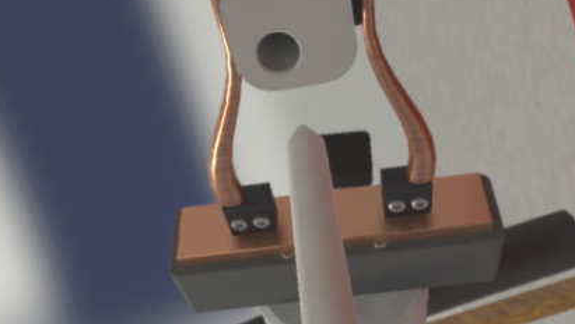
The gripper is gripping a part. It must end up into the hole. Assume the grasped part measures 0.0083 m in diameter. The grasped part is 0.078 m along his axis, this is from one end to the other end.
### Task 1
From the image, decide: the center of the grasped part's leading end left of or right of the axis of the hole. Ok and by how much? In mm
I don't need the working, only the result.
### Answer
right, 5.7 mm
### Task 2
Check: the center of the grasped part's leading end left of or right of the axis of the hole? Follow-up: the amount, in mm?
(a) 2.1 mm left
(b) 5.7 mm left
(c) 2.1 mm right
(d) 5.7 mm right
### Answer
d
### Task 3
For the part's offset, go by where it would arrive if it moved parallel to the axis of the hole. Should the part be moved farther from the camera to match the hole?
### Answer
No
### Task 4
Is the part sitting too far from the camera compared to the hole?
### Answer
Yes
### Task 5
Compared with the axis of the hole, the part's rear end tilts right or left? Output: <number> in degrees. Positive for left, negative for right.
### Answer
-4
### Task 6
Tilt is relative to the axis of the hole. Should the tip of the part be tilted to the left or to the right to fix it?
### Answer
The tip should be tilted to the right.
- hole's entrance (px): (278, 53)
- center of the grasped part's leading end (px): (302, 128)
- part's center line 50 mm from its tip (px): (326, 301)
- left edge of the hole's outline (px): (257, 52)
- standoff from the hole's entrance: 16.8 mm
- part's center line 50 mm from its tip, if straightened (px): (303, 302)
